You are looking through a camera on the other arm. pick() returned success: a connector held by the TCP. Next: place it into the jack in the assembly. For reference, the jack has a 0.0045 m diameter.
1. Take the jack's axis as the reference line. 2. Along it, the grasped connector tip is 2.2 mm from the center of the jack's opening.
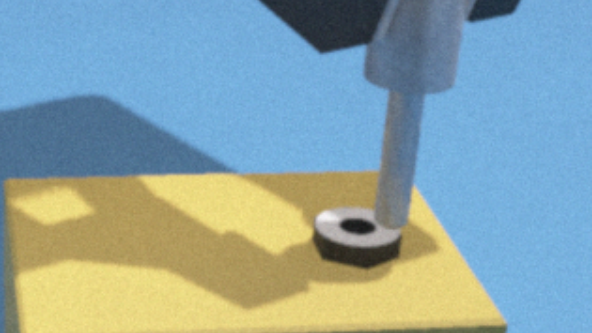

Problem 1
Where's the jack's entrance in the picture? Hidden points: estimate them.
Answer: (357, 226)
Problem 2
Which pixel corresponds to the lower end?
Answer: (390, 223)
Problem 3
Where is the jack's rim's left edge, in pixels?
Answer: (338, 224)
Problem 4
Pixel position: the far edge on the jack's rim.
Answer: (358, 218)
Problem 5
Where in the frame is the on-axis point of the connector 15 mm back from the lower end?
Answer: (405, 102)
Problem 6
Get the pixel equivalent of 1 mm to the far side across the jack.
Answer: 3.8
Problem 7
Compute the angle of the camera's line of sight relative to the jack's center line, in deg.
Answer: 64
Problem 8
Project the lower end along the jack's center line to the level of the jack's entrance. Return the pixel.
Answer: (388, 240)
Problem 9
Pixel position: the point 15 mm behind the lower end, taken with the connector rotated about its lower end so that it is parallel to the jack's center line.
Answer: (405, 102)
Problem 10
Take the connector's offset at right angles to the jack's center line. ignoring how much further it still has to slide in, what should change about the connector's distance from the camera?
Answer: make it farther
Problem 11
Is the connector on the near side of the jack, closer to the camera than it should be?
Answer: Yes
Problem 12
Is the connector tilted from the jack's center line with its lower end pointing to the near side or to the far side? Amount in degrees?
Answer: 0 degrees
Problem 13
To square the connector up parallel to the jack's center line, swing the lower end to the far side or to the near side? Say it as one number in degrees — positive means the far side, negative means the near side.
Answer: 0
